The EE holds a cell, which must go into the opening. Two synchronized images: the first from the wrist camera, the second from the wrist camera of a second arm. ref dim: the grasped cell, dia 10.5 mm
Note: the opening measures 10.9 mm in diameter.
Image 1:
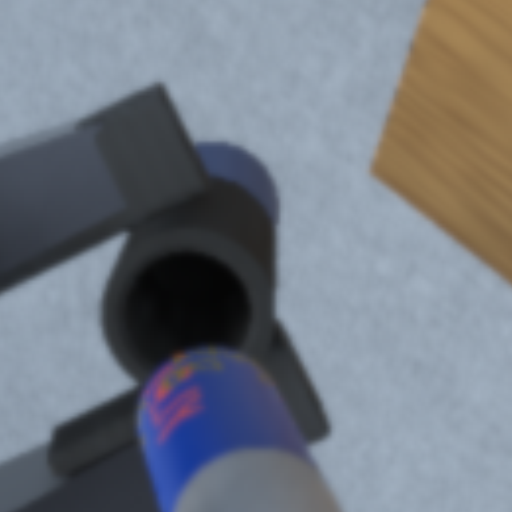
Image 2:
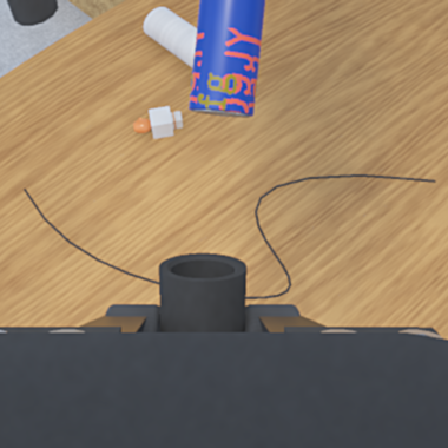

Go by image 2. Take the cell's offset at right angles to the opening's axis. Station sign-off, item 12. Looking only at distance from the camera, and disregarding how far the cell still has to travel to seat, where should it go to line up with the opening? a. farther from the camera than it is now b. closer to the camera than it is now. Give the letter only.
b
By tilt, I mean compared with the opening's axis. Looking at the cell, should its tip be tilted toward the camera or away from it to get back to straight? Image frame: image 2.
away
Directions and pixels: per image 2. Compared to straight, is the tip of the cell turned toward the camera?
Yes
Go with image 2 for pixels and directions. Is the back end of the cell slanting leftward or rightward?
It slants rightward.
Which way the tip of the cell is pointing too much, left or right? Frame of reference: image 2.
It points too much to the left.
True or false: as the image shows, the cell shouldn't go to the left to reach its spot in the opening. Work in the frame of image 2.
False
